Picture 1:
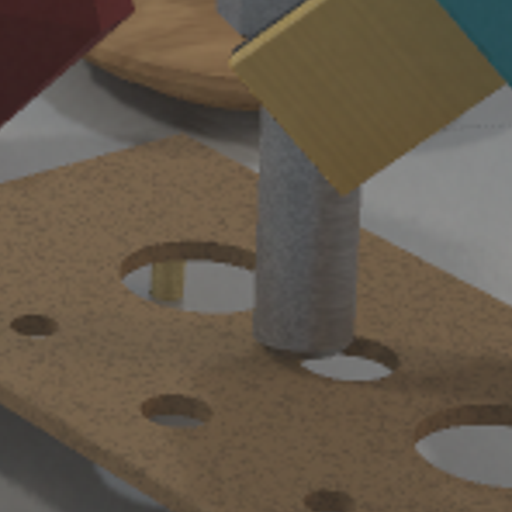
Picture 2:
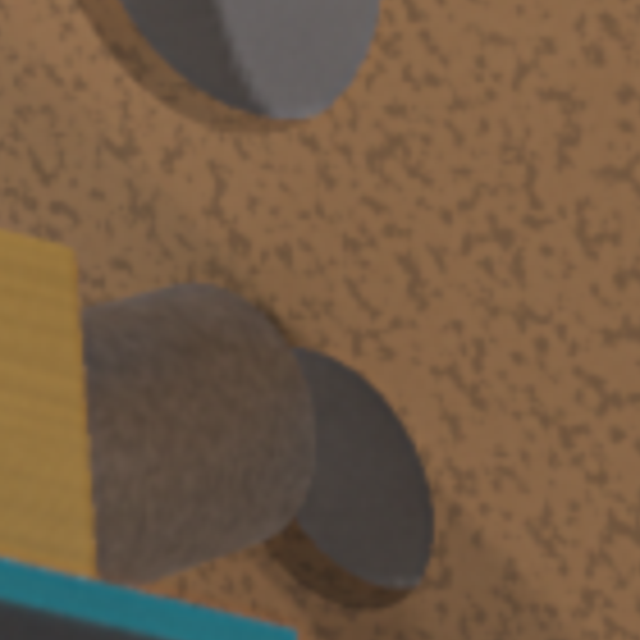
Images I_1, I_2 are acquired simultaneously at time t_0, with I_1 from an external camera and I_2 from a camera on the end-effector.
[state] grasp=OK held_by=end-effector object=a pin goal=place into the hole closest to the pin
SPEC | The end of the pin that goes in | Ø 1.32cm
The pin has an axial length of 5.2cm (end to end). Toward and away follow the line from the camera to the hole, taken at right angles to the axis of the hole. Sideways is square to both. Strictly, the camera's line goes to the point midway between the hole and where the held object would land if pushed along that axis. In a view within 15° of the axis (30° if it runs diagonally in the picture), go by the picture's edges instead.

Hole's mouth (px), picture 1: [347, 357]
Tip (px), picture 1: [302, 349]
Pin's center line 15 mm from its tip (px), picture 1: [307, 240]
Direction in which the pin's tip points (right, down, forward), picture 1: [0.02, 0.95, 0.30]
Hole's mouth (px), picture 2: [326, 478]
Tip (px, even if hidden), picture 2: [232, 407]
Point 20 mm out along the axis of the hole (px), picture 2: [68, 627]
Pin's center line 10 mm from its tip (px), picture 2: [112, 444]
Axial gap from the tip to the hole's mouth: 0.0009 m
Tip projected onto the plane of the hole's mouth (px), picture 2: [243, 401]
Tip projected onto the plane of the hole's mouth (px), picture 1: [302, 355]
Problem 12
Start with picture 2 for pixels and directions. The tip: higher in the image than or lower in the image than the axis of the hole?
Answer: Higher
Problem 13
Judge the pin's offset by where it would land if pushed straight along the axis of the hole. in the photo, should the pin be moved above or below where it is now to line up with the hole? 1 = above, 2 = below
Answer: 2
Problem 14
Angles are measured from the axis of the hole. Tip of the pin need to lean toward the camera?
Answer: Yes
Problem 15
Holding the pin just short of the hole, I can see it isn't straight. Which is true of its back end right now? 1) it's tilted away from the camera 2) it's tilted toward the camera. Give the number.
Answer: 2
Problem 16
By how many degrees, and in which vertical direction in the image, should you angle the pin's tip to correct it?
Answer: 6° up
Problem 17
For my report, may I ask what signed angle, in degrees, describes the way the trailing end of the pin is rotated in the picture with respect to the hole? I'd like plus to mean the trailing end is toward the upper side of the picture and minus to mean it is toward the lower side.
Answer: +6°
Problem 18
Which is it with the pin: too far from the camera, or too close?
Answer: Too far from the camera, 2.8 mm.
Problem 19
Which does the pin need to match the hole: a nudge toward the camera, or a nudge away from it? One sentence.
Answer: It needs a nudge toward the camera.
